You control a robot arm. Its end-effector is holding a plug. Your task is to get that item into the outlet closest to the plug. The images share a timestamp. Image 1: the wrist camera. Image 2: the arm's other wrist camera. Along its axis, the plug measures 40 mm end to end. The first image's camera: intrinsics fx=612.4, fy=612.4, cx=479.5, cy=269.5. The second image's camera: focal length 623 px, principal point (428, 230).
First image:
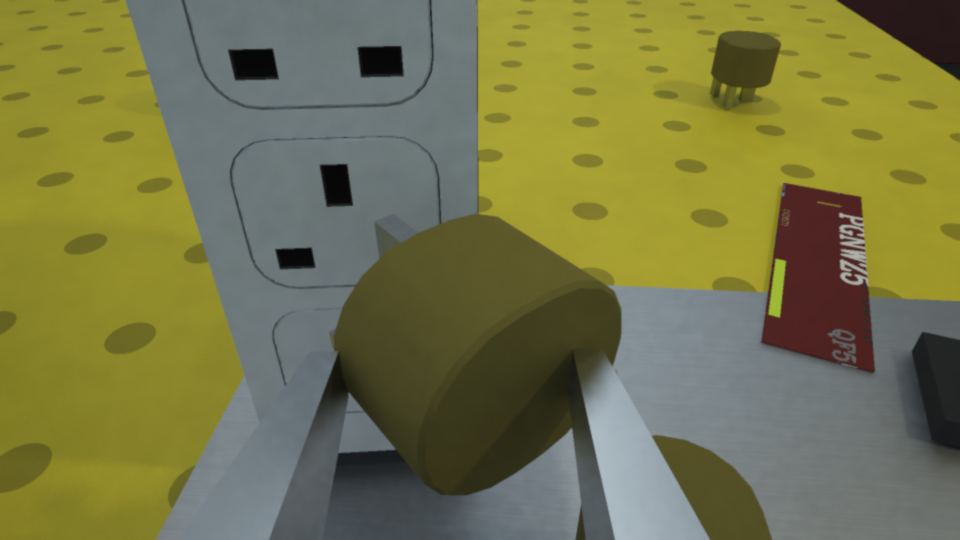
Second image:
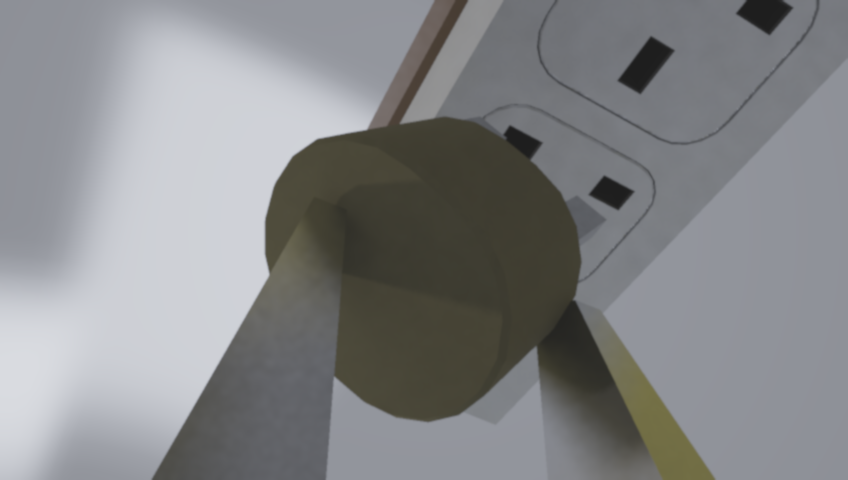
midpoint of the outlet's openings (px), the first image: (341, 218)
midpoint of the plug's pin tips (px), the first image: (389, 268)
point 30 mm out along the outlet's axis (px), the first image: (321, 311)
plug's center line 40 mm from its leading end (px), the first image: (532, 392)
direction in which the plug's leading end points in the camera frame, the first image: [-0.62, -0.46, 0.64]
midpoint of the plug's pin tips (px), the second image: (506, 215)
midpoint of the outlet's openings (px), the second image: (539, 204)
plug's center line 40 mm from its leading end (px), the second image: (370, 282)
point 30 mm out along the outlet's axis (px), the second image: (556, 301)
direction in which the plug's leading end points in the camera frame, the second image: [0.54, -0.24, 0.81]
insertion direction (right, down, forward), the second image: [0.05, -0.57, 0.82]
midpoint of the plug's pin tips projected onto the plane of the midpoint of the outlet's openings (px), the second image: (502, 174)
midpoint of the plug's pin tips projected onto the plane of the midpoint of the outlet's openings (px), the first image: (392, 226)
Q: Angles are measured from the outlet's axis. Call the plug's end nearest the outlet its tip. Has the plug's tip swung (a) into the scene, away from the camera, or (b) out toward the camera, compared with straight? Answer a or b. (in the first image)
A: a
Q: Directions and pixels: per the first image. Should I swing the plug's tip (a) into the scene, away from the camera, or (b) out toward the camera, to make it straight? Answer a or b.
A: b
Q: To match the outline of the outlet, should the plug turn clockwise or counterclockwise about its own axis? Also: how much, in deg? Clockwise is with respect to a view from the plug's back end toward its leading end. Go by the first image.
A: clockwise, 1.1 degrees
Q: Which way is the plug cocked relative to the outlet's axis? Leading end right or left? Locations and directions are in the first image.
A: left
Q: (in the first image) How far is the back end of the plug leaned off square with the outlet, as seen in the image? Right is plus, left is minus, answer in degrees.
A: 33.3°
